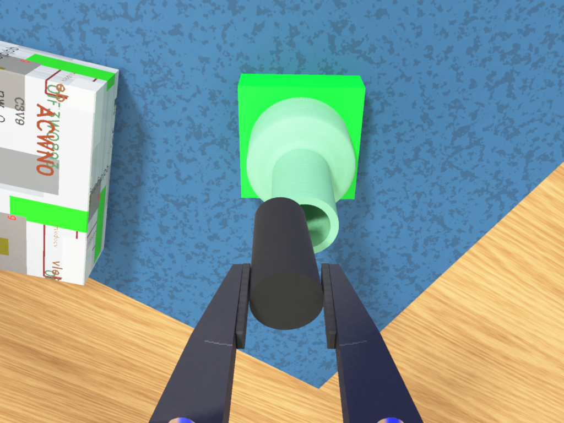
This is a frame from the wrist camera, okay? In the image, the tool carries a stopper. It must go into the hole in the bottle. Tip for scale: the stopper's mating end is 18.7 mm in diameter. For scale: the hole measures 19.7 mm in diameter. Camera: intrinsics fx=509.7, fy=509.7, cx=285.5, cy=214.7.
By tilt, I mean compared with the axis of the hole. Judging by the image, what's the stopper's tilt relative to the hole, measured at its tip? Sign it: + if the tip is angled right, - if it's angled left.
-3°

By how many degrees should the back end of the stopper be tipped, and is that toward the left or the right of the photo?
3°, toward the left.

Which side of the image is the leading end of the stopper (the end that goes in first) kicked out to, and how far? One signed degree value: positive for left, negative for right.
3°

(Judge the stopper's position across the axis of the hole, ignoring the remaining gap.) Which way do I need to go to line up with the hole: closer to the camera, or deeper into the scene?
Deeper into the scene.

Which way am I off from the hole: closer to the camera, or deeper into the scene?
Closer to the camera.

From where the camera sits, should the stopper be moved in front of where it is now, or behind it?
behind

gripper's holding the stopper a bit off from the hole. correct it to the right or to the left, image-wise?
to the right
